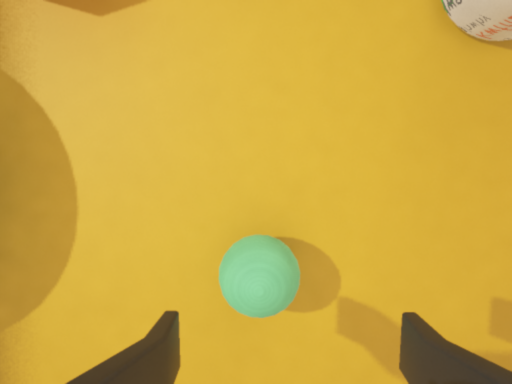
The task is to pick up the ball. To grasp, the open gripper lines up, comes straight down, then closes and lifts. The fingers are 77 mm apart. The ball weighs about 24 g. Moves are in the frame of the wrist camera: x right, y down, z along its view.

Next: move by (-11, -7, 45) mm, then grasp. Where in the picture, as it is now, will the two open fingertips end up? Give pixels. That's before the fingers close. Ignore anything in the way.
(175, 287) and (339, 288)

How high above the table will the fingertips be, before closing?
42 mm

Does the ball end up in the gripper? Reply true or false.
false

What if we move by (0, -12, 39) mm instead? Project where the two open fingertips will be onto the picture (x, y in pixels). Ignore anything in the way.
(196, 280) and (366, 280)

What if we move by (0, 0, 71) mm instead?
(206, 287) and (349, 288)

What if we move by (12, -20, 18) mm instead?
(218, 272) and (413, 273)

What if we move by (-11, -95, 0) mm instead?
(149, 68) and (369, 67)
